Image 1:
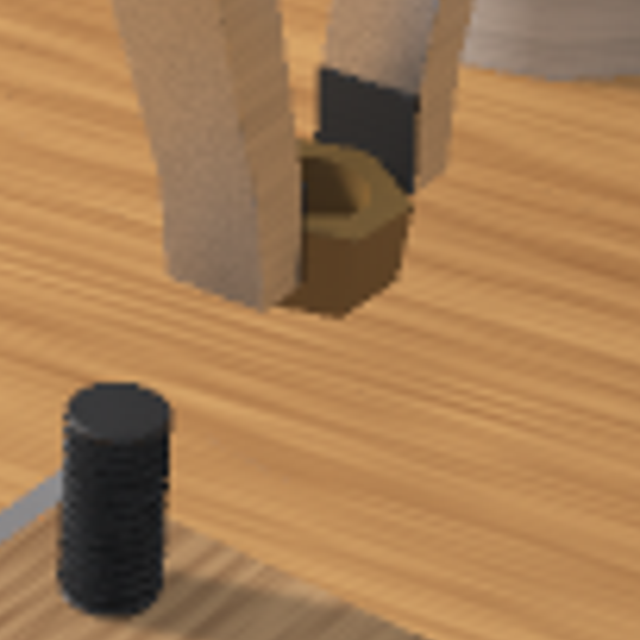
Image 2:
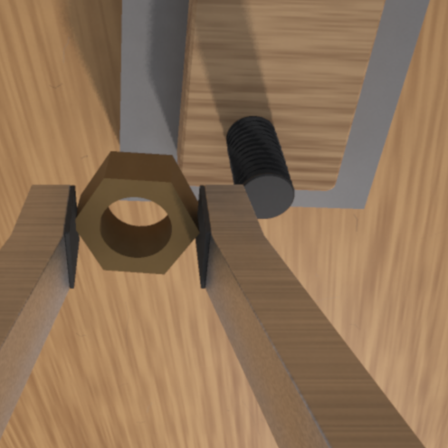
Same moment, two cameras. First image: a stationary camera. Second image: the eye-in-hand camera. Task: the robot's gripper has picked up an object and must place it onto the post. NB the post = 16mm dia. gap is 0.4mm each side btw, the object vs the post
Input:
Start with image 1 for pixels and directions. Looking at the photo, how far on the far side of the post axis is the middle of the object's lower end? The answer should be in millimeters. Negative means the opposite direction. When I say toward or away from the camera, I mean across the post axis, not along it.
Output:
24.8

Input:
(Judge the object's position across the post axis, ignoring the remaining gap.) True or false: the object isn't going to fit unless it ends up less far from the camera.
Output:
True

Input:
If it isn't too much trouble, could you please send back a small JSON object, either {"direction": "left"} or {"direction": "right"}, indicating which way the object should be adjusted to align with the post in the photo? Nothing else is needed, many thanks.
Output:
{"direction": "left"}

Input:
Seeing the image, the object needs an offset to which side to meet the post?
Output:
The left

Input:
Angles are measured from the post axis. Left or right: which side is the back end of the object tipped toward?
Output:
Right
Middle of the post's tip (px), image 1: (118, 409)
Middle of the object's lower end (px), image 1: (297, 264)
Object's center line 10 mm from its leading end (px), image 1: (309, 207)
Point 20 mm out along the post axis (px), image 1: (124, 292)
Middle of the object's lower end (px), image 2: (139, 198)
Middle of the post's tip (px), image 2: (266, 198)
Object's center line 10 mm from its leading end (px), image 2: (136, 219)
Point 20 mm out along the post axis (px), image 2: (278, 246)
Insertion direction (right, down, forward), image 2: [0.02, -0.59, 0.81]
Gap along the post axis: 10.8 mm
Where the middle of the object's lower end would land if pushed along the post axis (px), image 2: (140, 173)
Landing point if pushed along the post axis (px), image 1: (292, 326)

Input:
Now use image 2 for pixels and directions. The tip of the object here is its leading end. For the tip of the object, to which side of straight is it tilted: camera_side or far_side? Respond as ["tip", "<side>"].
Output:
["tip", "far_side"]

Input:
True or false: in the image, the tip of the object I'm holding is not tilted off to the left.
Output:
True

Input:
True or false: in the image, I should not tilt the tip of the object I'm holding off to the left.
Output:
False
